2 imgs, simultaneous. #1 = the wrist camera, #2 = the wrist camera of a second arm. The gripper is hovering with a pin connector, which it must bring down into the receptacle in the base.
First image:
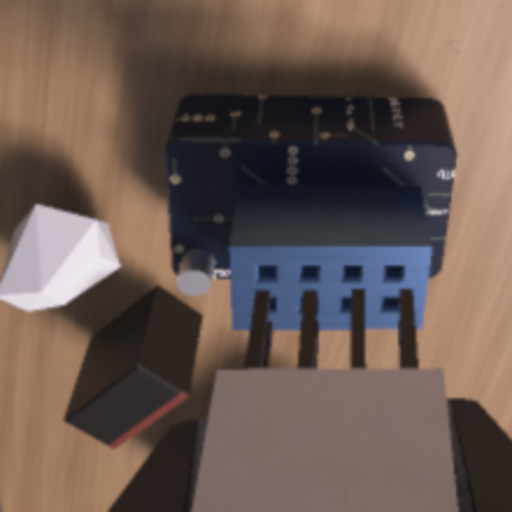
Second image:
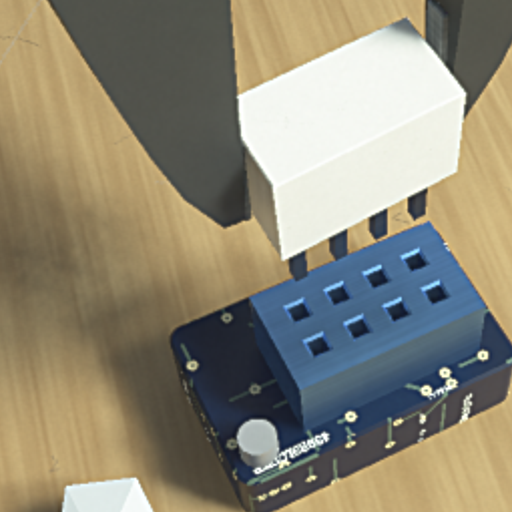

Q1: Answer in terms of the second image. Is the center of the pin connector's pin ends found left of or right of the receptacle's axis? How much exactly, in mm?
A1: Left, 3.6 mm

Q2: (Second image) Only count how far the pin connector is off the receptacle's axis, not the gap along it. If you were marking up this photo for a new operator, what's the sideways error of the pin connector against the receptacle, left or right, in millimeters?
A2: Left, 3.6 mm

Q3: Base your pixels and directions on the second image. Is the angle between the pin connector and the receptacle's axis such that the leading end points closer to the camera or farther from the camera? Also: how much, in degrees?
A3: Farther, 5°

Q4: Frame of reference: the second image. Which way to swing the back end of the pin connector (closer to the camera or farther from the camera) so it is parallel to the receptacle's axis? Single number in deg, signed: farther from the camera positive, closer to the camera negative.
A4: 5

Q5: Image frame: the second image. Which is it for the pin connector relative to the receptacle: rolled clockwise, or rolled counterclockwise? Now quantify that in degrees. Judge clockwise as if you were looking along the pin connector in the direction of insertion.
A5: Counterclockwise, 4°

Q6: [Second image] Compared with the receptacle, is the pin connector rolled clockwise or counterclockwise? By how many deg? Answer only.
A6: Counterclockwise, 4°

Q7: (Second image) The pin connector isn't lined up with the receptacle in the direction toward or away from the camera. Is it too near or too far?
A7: Too far

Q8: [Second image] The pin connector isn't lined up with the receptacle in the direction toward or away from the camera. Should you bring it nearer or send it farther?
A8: Nearer
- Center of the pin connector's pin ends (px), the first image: [335, 309]
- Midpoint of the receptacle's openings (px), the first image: [329, 289]
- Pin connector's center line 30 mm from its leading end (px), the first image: [328, 507]
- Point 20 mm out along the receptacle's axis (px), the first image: [330, 387]
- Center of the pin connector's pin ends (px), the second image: [346, 225]
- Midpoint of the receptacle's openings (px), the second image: [367, 301]
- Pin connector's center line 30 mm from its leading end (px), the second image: [343, 129]
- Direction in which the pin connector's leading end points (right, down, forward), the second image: [-0.03, 0.44, 0.90]
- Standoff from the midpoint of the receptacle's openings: 12.4 mm
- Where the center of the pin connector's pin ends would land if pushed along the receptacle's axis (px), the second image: [347, 264]
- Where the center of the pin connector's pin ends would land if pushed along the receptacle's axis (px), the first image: [333, 254]

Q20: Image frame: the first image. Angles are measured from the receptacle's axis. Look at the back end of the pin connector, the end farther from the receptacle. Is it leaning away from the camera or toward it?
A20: Away

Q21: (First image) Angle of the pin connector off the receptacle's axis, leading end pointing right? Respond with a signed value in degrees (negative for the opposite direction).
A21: 3

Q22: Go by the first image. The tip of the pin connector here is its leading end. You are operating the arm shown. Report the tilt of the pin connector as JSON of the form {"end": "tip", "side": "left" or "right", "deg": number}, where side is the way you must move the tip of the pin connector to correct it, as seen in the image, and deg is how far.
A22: {"end": "tip", "side": "left", "deg": 3}
